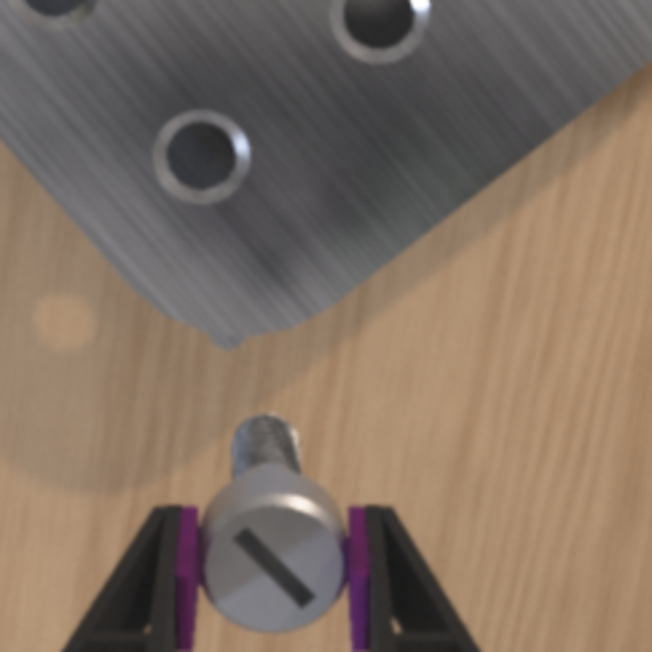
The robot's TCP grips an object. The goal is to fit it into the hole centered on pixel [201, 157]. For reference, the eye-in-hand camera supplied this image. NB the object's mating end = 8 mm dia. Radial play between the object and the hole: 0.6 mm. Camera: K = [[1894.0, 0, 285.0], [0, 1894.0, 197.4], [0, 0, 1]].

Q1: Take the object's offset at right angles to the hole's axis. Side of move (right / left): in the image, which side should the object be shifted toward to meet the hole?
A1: Left
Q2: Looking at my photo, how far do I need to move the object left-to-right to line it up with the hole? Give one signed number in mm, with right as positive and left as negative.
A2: -10.7 mm
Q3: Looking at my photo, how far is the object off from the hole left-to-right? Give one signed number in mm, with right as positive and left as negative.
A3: +10.7 mm
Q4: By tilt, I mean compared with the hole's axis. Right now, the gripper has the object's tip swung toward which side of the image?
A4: Left
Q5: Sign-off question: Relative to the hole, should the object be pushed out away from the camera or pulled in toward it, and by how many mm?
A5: In toward the camera, 25.2 mm
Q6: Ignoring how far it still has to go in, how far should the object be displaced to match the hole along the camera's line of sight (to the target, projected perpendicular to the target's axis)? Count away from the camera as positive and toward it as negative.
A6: -25.2 mm
